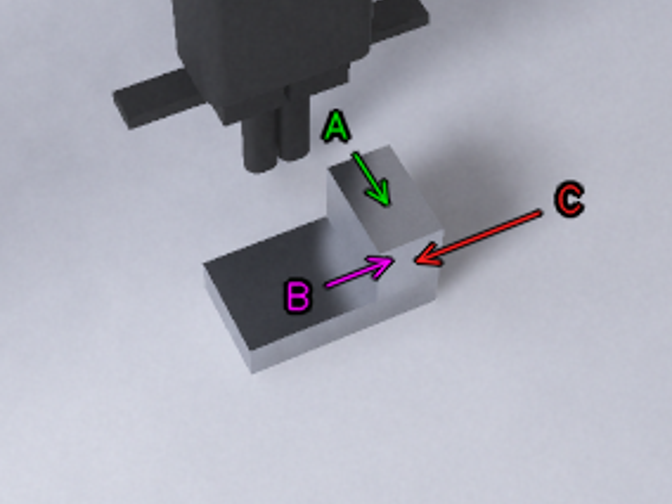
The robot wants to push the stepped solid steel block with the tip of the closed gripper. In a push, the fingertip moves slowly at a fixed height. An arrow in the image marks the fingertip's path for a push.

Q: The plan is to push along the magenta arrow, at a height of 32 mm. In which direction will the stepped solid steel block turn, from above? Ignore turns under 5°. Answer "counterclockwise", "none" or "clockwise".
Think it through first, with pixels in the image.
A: The push goes from (327, 285) to (389, 261).
In the image, it goes mostly right.
The center of mass is at (343, 259). Projected to the push's height, it's at (344, 233).
The push's line passes below the center of mass.
Pushing right, below the center of mass, turns it counterclockwise.
Answer: counterclockwise
